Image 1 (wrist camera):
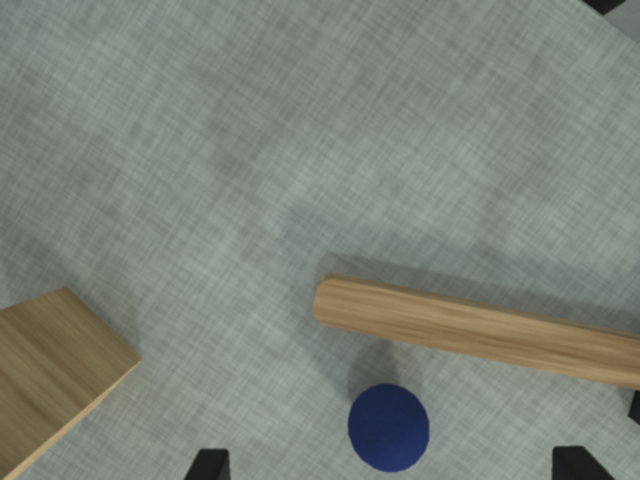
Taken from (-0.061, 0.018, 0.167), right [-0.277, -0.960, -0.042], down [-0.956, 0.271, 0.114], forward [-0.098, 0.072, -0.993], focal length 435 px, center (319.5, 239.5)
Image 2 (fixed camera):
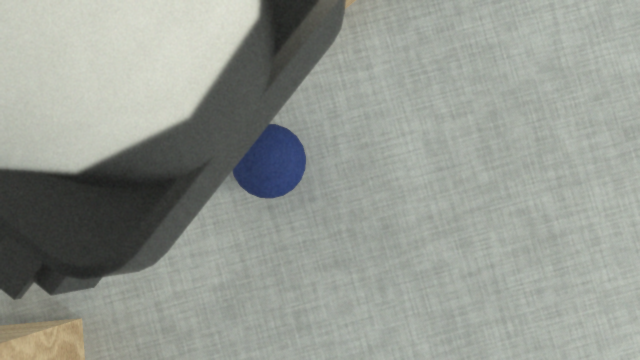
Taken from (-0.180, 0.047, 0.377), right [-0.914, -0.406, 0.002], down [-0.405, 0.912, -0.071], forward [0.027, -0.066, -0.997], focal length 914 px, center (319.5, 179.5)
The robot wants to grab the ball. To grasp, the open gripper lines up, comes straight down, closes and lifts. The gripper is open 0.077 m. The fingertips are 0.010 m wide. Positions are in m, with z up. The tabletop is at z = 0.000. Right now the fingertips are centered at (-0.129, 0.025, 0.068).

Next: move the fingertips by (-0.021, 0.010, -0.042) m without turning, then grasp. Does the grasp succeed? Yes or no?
No

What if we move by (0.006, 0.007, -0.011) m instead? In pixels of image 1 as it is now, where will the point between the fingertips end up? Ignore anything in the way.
(353, 430)

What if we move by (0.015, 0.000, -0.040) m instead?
(362, 351)

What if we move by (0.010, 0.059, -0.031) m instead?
(188, 424)
